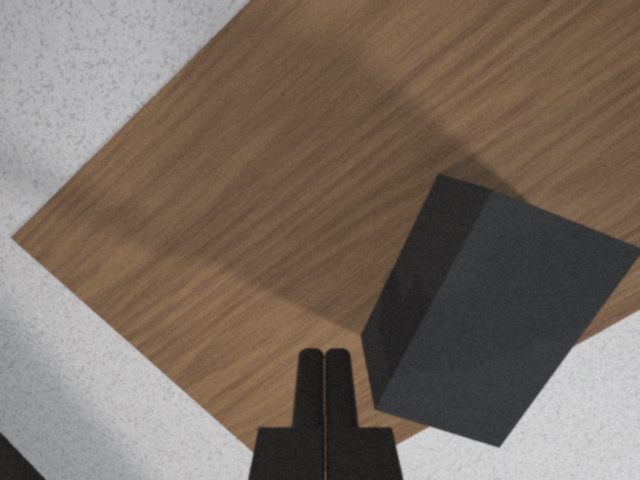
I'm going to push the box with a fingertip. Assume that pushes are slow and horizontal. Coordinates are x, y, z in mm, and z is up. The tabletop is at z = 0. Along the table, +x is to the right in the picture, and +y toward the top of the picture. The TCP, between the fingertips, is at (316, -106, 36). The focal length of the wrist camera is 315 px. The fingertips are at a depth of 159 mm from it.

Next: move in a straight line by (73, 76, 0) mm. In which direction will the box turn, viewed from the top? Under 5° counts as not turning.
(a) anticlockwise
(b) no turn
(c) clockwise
c

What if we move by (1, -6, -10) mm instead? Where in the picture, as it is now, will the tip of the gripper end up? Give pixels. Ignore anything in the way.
(325, 352)

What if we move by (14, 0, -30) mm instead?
(347, 321)

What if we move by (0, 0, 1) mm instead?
(324, 357)
